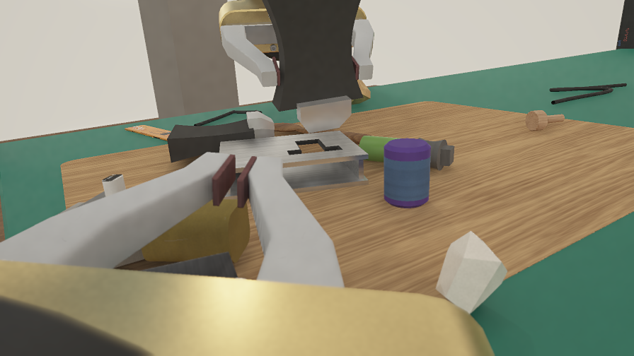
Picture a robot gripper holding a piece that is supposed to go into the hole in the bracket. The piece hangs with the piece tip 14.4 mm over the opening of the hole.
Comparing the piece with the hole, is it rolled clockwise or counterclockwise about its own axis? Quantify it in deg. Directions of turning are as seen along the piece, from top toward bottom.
7 degrees counterclockwise
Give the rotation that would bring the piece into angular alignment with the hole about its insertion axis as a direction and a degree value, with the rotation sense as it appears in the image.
clockwise 7 deg
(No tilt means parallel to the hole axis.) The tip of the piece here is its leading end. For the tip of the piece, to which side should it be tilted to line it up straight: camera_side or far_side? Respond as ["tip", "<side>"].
["tip", "camera_side"]
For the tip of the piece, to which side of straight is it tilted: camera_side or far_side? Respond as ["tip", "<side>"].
["tip", "far_side"]
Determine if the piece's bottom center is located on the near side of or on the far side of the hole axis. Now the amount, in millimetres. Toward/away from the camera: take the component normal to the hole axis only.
Hard to tell from this view: somewhere between 8 mm to the near side and 4 mm to the far side. I'd look again from closer, or from another side.
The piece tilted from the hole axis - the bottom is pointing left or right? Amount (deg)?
0 degrees
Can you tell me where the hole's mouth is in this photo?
(311,145)
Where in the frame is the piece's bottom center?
(319,124)
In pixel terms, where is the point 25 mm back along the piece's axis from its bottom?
(317,85)
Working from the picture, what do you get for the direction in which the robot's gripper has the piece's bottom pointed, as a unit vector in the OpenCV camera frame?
[0.05, 0.86, 0.51]
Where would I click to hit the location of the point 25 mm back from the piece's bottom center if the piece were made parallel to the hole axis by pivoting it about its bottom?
(317,84)
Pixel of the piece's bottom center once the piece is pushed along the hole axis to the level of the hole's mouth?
(320,146)
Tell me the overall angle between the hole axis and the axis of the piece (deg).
11
